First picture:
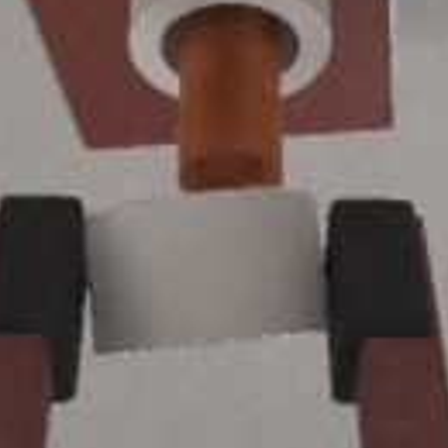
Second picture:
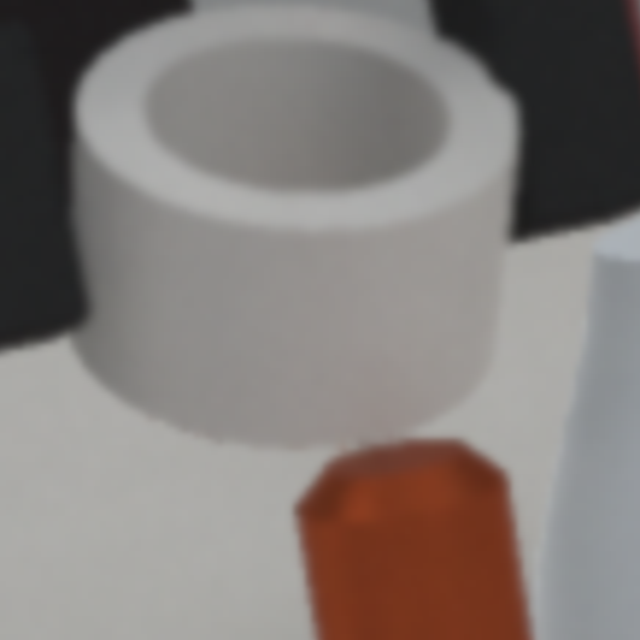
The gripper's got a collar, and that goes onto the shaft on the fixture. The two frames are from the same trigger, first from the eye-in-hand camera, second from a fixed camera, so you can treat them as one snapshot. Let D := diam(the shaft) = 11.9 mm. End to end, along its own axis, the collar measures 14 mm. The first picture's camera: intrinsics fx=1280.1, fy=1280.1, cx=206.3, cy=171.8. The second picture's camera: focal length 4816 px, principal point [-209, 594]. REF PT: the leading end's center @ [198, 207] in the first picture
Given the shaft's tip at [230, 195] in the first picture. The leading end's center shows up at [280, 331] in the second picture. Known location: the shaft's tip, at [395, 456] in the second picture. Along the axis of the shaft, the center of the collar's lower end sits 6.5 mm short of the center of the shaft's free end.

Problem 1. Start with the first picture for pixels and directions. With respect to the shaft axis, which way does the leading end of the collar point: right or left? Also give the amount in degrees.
Left, 6°

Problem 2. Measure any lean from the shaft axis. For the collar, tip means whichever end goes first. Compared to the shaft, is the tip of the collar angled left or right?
Left.

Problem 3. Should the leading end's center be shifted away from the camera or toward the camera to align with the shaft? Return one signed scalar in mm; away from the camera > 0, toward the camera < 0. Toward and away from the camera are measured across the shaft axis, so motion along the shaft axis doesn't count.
8.4

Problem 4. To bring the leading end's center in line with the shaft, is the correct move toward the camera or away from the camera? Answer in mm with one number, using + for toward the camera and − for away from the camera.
-8.4

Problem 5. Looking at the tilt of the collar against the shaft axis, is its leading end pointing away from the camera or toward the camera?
Toward
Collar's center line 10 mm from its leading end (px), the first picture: [208, 303]
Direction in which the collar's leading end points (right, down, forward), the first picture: [-0.11, -0.98, 0.15]
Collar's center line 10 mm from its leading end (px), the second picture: [292, 178]
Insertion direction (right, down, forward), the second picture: [0.18, 0.96, 0.23]
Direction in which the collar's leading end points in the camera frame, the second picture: [0.00, 0.81, 0.58]
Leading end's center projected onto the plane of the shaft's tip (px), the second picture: [298, 443]
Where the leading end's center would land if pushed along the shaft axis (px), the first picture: [199, 154]

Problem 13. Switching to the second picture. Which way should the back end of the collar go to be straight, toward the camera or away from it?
Away from the camera, by 22°.

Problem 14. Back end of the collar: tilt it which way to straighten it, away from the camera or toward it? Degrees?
Away from the camera, 22°
